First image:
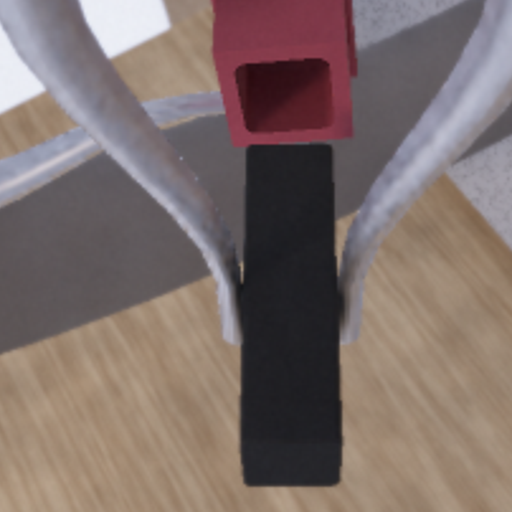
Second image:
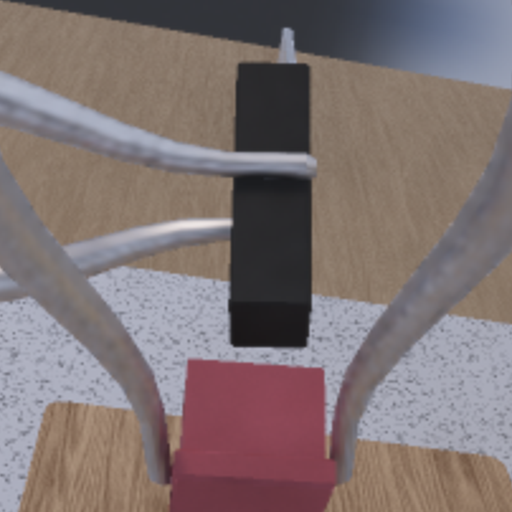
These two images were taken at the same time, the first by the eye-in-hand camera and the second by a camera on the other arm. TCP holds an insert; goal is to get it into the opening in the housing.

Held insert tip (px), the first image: (289, 172)
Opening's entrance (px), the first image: (286, 97)
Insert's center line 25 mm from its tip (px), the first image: (290, 279)
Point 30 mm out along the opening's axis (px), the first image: (286, 217)
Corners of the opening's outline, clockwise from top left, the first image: (232, 65), (328, 56), (336, 127), (246, 134)
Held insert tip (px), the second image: (269, 327)
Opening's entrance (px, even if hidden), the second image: (249, 397)
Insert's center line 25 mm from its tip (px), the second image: (270, 223)
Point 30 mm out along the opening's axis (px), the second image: (252, 265)
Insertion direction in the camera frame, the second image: [-0.02, 0.91, -0.41]
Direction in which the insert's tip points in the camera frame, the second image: [-0.02, 0.91, -0.41]
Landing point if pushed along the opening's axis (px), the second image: (268, 399)
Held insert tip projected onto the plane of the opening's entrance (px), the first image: (289, 110)
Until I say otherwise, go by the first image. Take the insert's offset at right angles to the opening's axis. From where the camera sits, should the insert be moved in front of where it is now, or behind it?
in front
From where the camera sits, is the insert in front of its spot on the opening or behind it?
behind
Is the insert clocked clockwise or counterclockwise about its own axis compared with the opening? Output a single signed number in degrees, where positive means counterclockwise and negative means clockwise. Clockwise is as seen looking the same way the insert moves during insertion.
-6
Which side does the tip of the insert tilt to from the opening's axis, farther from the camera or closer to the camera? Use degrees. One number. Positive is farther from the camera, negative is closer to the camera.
0
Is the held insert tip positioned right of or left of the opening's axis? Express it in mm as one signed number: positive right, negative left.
0.7
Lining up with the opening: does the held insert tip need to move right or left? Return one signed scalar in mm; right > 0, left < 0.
-0.7
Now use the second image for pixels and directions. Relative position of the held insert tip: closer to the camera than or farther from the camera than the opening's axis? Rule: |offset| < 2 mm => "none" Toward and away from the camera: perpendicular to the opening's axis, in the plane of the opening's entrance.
none
